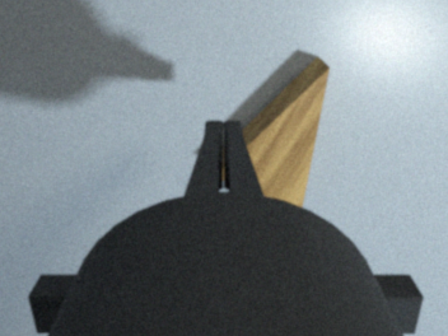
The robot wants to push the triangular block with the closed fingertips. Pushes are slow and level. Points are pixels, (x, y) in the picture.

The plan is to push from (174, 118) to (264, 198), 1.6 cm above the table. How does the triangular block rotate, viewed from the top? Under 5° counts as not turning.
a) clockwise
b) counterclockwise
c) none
b
